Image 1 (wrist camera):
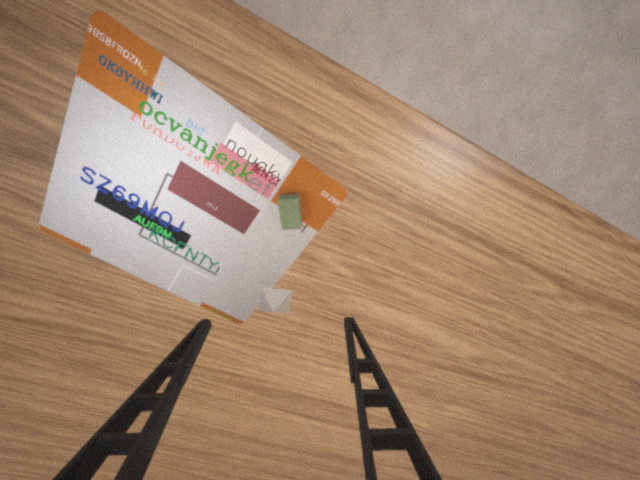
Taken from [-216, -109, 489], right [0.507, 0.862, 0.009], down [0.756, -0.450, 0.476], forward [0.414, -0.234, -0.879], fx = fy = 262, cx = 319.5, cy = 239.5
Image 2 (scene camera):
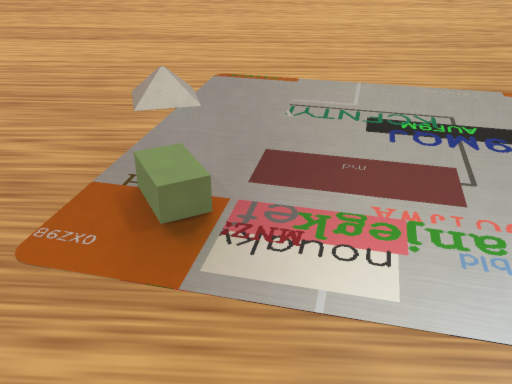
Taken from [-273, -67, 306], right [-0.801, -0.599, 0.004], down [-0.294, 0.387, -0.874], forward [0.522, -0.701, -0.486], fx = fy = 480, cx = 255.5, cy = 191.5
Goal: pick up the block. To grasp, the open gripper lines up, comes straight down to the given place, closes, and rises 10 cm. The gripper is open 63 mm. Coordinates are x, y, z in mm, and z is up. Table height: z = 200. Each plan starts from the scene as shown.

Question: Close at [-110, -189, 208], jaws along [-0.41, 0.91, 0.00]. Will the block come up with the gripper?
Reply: No.

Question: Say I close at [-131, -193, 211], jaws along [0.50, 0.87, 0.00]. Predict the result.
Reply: It's held firmly, and lifts cleanly.

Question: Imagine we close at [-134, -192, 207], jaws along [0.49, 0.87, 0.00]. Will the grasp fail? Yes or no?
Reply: No

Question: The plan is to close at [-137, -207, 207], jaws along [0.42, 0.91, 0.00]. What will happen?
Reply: It's held firmly, and lifts cleanly.

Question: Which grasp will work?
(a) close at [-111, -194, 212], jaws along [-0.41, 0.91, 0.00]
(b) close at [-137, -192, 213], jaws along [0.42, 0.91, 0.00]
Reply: (b)

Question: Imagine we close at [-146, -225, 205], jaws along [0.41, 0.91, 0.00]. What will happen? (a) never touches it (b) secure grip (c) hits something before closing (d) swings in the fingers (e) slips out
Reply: c

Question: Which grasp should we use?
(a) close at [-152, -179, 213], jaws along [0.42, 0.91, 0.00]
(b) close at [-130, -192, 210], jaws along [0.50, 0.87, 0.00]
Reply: (b)

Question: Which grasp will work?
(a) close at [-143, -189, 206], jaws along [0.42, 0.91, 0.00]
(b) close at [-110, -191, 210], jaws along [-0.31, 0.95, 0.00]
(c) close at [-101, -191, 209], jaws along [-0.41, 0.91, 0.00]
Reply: (a)
